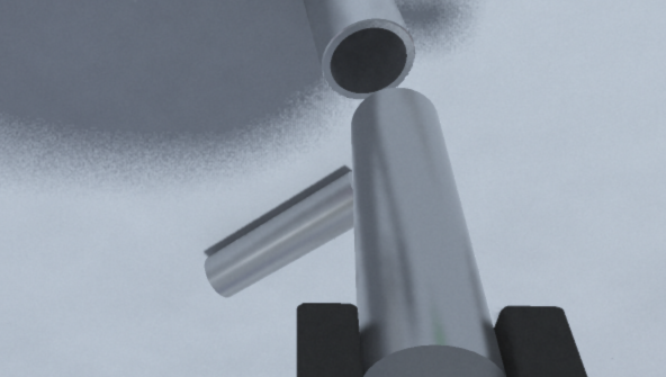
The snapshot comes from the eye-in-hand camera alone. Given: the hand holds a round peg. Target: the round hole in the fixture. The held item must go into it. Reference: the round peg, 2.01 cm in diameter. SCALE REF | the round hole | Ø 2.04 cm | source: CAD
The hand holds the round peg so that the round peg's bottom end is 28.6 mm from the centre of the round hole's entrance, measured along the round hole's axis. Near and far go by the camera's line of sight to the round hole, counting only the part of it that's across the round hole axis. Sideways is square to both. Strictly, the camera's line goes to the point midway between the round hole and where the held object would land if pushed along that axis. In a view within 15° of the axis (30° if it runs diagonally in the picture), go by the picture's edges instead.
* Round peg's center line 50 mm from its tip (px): [415, 273]

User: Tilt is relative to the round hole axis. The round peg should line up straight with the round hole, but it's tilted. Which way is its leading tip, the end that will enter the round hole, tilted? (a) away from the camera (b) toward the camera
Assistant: a

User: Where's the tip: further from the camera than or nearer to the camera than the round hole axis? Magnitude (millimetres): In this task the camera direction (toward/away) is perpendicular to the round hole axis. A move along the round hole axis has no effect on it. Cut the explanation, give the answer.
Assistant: Nearer, 0.6 mm
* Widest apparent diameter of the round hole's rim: 79 px
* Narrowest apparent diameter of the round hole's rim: 63 px
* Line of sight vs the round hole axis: 35°
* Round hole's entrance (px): [368, 61]

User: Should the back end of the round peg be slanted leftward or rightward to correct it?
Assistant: It should be slanted rightward.

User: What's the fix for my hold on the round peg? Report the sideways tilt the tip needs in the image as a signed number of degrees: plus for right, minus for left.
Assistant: -6°
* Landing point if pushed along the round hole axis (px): [370, 59]
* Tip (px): [394, 126]
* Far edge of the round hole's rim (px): [378, 90]
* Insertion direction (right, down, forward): [-0.06, -0.68, 0.73]
